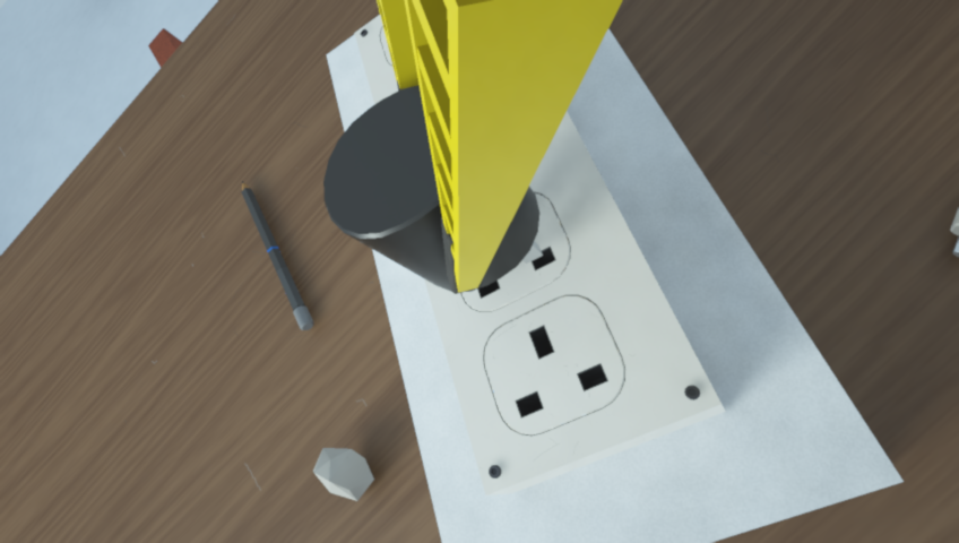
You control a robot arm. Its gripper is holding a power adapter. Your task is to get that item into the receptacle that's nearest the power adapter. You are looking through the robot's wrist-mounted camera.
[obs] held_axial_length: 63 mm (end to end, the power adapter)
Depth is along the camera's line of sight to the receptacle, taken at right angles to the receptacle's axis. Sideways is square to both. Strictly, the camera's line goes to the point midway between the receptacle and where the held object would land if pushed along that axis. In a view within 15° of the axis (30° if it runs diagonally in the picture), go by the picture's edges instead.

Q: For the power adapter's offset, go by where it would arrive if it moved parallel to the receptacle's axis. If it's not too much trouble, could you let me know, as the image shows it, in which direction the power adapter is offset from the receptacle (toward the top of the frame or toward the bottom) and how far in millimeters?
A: Toward the bottom of the frame, 1.4 mm
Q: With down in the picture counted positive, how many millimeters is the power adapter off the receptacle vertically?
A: 1.4 mm
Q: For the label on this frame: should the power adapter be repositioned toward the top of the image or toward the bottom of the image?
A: Top
